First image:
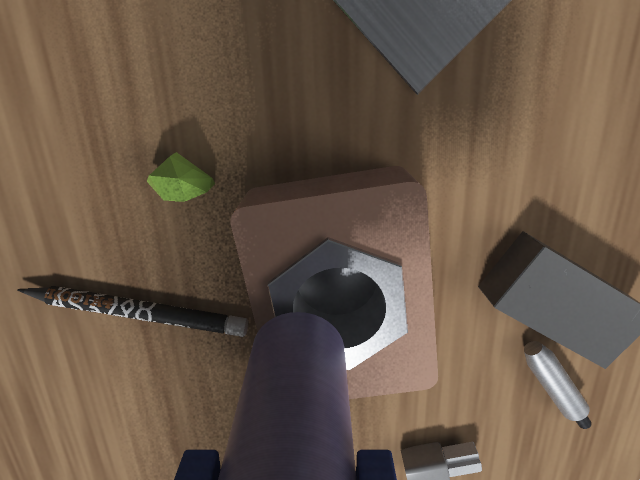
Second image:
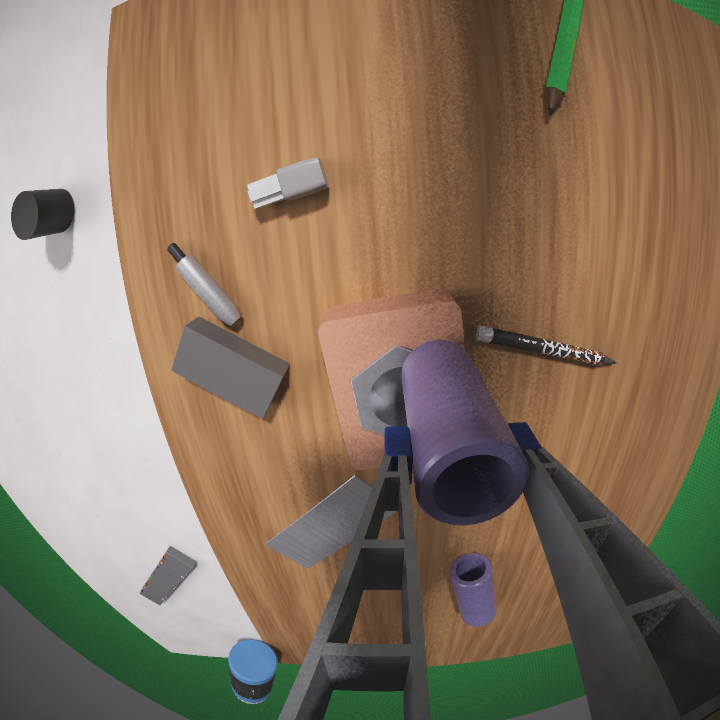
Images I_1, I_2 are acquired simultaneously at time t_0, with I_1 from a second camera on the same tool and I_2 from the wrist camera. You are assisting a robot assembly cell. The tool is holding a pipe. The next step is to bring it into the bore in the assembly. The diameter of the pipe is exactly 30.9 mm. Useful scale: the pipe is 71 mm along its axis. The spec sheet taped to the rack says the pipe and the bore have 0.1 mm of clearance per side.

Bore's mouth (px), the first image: [339, 310]
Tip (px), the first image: [298, 352]
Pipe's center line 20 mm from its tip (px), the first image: [295, 394]
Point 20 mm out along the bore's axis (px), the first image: [342, 346]
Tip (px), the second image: [437, 374]
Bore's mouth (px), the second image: [404, 398]
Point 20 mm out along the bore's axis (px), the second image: [407, 422]
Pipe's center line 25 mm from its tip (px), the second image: [447, 403]
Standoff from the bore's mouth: 4.2 mm
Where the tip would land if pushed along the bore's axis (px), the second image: [436, 370]
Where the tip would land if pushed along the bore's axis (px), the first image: [299, 344]

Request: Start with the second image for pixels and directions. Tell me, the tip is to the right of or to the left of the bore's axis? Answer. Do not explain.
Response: Right

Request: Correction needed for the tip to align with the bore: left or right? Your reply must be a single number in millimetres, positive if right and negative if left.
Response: -16.5

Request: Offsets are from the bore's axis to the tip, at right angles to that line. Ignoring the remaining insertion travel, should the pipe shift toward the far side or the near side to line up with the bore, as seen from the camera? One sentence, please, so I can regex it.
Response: It should shift toward the far side.

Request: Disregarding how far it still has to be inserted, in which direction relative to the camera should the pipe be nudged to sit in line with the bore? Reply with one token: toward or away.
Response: away
